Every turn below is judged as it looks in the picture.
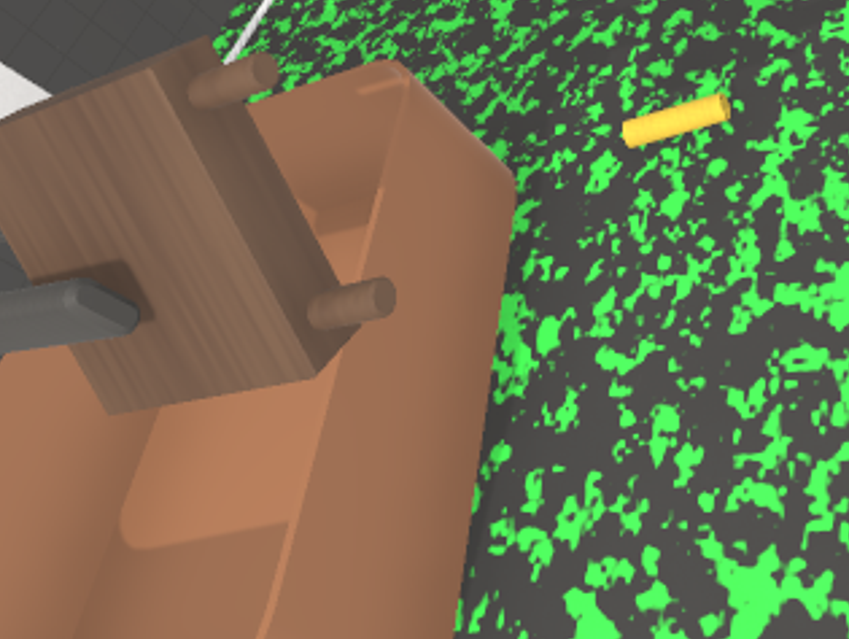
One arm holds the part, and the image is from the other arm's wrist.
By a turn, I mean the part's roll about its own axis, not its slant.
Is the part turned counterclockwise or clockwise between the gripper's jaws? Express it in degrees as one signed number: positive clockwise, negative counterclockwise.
28
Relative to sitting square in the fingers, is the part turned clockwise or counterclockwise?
Clockwise
